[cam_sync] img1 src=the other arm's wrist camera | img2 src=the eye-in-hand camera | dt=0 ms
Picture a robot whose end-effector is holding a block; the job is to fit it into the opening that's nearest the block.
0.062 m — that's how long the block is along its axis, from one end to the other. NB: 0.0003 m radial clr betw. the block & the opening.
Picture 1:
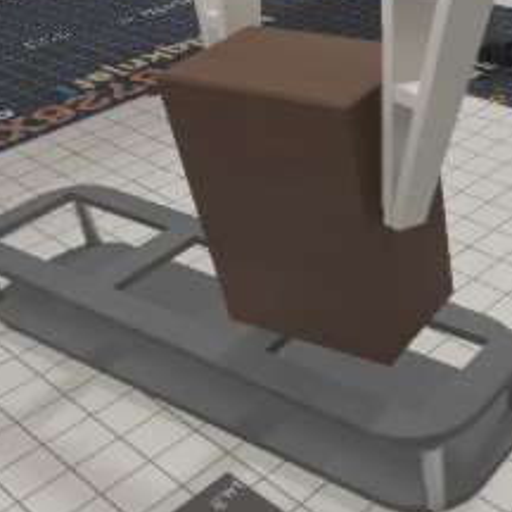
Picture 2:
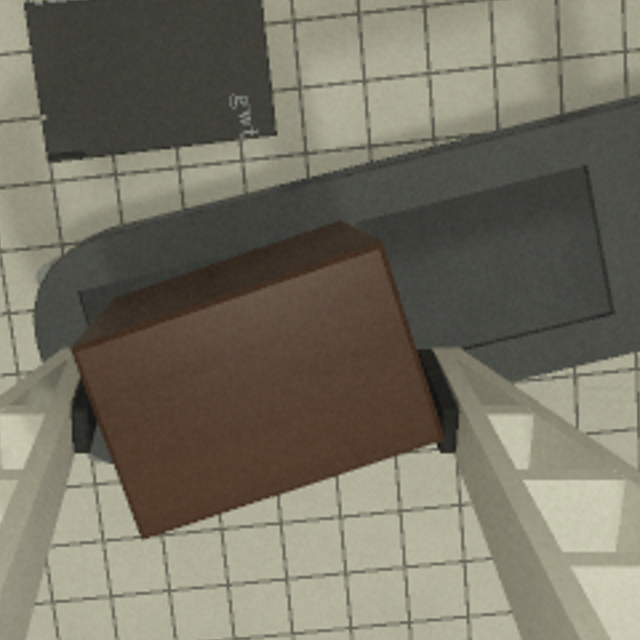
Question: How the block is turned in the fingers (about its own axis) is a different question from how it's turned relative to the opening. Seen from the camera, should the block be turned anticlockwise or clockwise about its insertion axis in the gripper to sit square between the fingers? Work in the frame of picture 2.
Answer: Clockwise

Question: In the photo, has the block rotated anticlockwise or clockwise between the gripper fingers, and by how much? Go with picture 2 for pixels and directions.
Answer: It has rotated 19° anticlockwise between the fingers.

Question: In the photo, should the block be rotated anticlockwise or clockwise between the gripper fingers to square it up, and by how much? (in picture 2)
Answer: It should be rotated 19° clockwise between the fingers.

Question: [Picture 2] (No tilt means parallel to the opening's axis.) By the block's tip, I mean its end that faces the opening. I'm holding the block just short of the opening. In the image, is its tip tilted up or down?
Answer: Down

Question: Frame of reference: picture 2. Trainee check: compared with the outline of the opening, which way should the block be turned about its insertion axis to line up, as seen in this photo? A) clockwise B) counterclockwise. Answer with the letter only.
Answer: A

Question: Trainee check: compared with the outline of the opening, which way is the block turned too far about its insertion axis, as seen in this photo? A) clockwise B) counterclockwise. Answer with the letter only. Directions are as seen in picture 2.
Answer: B

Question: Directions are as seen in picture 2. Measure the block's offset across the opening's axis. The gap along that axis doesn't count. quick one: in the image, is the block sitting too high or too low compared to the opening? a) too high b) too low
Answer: a

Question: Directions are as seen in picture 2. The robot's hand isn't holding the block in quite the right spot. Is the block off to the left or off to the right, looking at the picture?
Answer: It's off to the right.

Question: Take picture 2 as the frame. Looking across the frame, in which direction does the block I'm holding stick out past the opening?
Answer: To the right.

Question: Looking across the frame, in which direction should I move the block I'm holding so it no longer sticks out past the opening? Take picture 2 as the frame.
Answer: To the left.
